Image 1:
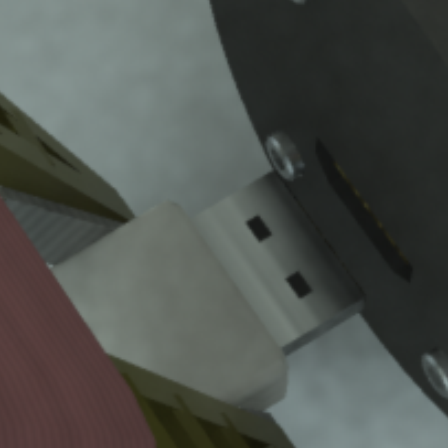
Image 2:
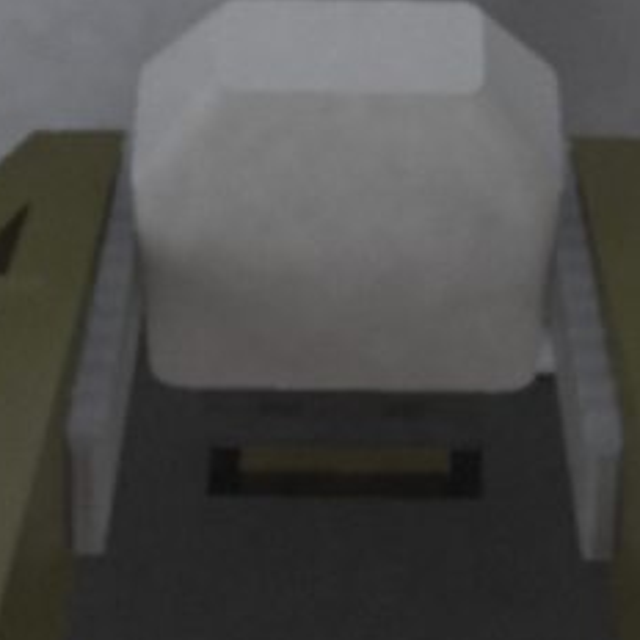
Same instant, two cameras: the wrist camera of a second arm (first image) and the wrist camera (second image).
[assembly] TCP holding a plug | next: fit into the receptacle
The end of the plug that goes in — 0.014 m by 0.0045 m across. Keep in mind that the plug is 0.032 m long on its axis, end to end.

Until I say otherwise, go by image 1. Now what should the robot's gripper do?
It's lined up and straight, so push it straight in.
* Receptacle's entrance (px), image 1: (362, 214)
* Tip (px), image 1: (320, 242)
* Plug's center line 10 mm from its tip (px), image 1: (221, 301)
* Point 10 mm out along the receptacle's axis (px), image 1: (264, 272)
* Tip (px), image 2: (342, 409)
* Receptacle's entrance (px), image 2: (345, 452)
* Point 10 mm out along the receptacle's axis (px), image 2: (347, 357)
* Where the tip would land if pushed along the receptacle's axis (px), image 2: (341, 449)
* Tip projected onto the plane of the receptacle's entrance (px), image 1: (363, 216)
